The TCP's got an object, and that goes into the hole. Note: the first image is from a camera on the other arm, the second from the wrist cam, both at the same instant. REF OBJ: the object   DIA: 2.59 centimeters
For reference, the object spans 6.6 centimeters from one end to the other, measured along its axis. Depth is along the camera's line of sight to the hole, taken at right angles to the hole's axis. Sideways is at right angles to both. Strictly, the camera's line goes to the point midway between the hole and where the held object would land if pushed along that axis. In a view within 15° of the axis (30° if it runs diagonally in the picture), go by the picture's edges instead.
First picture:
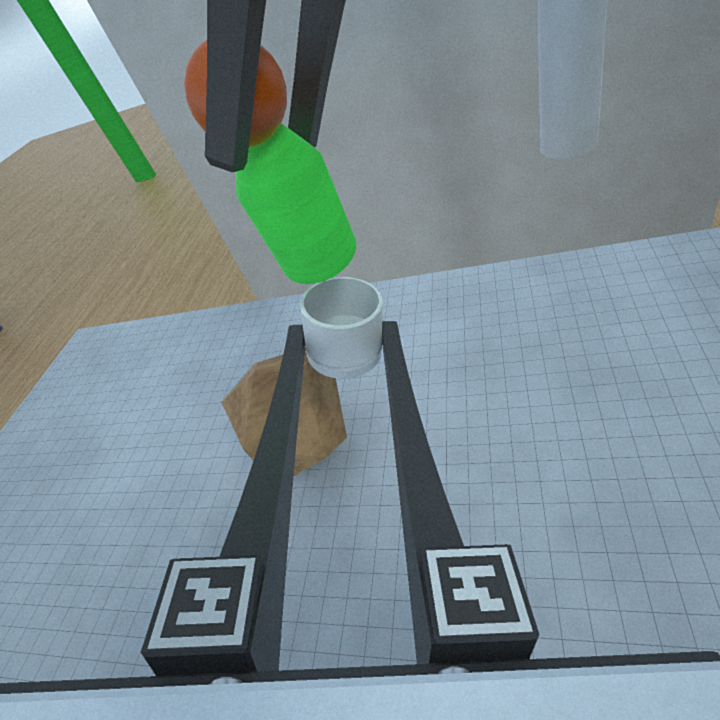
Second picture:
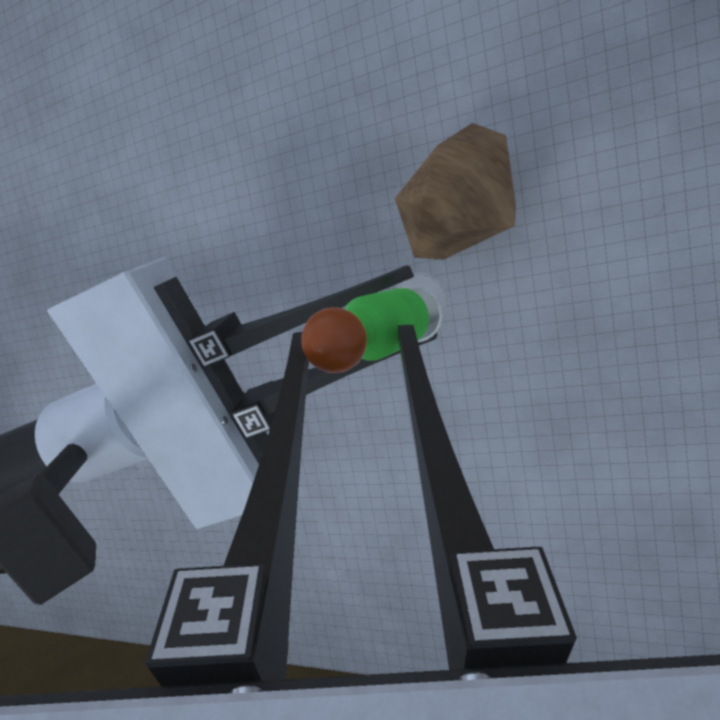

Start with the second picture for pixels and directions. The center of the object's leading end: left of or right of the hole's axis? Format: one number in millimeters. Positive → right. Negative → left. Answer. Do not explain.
-3.7
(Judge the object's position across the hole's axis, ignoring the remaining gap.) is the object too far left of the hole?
yes
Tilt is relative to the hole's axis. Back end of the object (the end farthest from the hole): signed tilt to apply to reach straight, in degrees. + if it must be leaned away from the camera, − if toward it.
3°
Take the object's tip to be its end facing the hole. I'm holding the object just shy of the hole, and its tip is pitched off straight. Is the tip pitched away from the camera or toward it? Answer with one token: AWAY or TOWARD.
AWAY
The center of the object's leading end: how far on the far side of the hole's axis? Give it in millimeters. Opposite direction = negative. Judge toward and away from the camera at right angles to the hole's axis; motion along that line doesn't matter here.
-5.2
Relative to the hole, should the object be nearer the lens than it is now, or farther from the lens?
Farther
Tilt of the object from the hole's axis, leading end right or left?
Right
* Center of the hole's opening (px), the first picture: (341, 300)
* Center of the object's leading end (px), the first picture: (319, 254)
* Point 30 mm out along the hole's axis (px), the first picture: (336, 223)
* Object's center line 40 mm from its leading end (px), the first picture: (264, 147)
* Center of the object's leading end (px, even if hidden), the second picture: (402, 316)
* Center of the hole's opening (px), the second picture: (412, 315)
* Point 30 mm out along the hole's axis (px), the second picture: (401, 339)
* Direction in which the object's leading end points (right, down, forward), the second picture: [0.52, -0.23, 0.82]
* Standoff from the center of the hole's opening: 18.6 mm
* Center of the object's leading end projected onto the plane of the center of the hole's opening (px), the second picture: (409, 303)
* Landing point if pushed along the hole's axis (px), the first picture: (323, 299)
